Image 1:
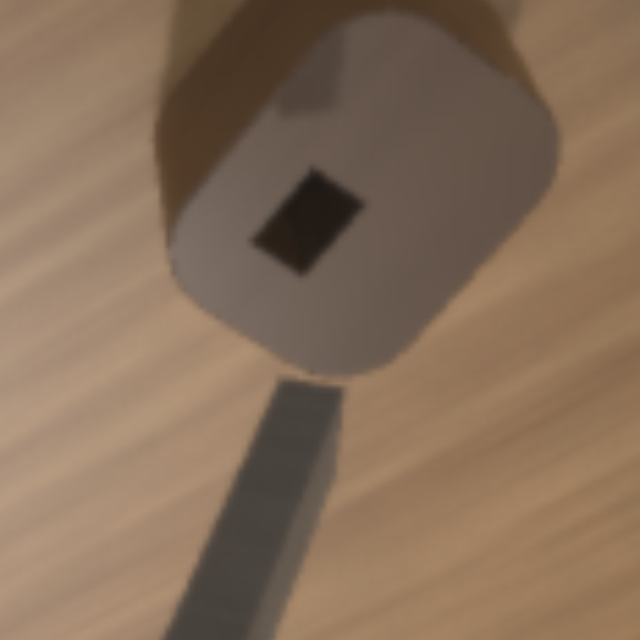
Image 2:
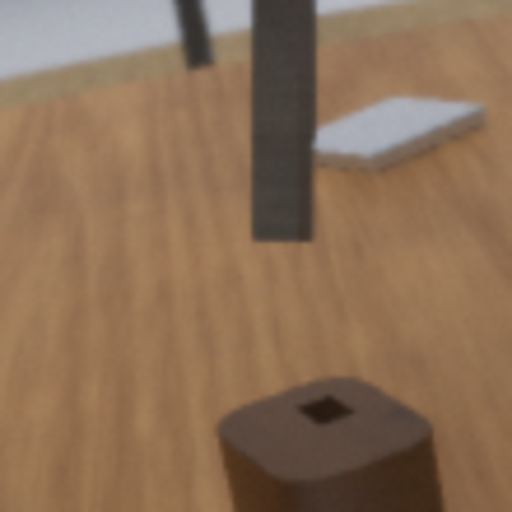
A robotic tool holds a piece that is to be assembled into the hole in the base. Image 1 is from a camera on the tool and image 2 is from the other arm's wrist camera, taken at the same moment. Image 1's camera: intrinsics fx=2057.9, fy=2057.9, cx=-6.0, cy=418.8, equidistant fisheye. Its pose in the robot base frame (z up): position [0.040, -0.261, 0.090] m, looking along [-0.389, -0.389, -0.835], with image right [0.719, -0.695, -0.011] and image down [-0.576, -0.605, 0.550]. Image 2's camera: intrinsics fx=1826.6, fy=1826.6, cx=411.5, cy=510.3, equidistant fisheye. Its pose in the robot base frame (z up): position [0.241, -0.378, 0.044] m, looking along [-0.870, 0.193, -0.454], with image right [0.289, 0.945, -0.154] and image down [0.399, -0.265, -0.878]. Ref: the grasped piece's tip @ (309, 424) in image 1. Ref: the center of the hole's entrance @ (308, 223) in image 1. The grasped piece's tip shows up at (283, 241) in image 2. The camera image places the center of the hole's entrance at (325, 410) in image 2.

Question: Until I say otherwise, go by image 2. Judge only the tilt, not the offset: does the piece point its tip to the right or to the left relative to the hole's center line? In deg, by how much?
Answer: 11° left

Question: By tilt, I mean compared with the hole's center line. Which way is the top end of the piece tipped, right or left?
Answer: It's tipped right.

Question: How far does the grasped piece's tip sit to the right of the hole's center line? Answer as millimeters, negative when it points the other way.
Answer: -1

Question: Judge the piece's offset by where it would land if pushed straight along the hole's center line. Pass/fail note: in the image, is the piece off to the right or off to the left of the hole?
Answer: Off to the left

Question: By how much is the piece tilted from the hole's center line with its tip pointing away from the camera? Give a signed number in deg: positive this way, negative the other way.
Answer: -15

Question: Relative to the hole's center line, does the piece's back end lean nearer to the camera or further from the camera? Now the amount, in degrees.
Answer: 15° further

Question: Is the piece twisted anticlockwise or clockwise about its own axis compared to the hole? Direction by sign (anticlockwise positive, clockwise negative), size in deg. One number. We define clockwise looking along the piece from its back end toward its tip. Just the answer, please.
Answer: 35

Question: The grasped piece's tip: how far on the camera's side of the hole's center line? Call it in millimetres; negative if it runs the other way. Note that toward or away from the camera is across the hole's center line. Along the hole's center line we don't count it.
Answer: -4

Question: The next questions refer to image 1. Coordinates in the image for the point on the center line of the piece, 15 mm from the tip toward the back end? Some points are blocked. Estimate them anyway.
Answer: (262, 538)

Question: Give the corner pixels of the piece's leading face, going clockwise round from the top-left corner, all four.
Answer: (280, 374), (345, 385), (336, 472), (273, 461)

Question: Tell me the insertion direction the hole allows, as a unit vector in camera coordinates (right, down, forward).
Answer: [0.01, -0.55, 0.84]

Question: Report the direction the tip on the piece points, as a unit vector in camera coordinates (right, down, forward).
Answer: [0.33, -0.51, 0.79]

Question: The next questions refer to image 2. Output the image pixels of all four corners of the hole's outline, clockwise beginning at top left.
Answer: (294, 408), (330, 395), (356, 412), (320, 426)

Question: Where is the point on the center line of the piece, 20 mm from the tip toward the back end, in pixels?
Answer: (283, 99)

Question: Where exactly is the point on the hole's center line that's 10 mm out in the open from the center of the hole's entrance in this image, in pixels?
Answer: (313, 346)

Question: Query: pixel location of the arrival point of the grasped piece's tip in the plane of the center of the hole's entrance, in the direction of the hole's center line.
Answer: (314, 401)

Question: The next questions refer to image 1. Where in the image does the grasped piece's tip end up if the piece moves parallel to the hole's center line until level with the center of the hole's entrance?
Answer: (273, 258)

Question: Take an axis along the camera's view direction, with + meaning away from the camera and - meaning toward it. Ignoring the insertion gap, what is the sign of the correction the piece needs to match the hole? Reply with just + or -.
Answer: -

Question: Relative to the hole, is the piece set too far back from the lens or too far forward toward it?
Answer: Too far back from the lens, 3 mm.
